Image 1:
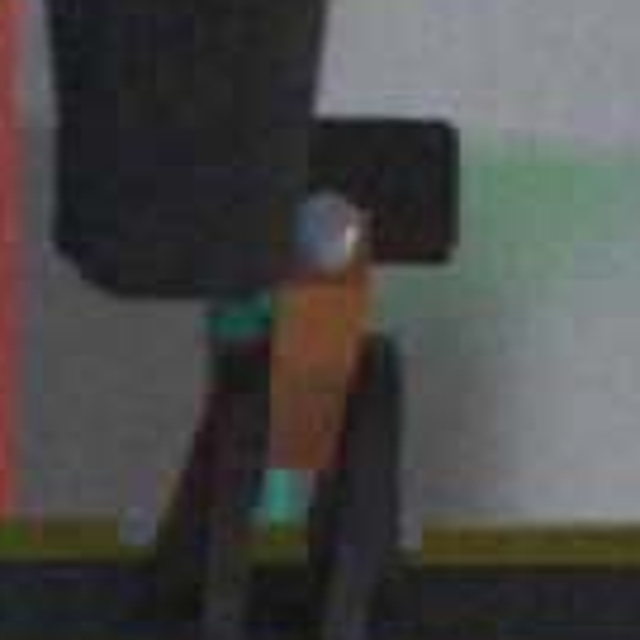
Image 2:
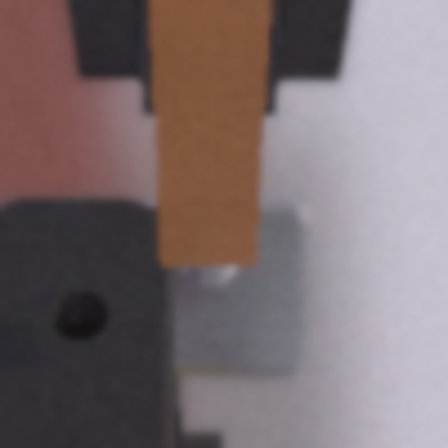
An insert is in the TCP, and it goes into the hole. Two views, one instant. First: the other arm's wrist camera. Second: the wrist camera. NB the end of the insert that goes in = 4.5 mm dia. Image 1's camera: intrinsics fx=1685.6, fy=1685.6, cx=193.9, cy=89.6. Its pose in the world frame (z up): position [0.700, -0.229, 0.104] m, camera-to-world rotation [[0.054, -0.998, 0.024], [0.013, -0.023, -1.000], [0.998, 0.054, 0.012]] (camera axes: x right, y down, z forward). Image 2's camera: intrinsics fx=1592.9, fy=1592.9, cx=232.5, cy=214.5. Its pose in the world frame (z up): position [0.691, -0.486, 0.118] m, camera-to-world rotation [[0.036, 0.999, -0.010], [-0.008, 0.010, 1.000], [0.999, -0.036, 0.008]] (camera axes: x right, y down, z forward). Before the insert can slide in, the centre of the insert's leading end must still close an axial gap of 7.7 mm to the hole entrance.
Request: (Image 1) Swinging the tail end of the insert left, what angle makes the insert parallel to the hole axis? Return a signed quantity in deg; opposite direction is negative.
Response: 0
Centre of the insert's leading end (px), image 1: [329, 216]
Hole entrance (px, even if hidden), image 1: [196, 159]
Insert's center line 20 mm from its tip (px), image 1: [311, 326]
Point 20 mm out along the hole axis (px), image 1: [193, 281]
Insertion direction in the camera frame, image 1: [0.01, -0.55, -0.83]
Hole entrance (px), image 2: [79, 315]
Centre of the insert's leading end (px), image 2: [208, 263]
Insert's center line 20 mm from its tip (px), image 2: [209, 111]
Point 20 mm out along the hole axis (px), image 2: [61, 179]
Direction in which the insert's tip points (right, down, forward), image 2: [-0.02, 0.54, 0.84]
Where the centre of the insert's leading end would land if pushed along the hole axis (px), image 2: [208, 311]
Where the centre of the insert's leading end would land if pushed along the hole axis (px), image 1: [337, 166]

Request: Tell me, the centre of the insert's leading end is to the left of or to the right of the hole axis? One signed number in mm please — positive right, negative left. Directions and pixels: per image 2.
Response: 10.6

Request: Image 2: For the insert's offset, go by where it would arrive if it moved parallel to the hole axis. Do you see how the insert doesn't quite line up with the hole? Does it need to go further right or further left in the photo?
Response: It needs to go further left.
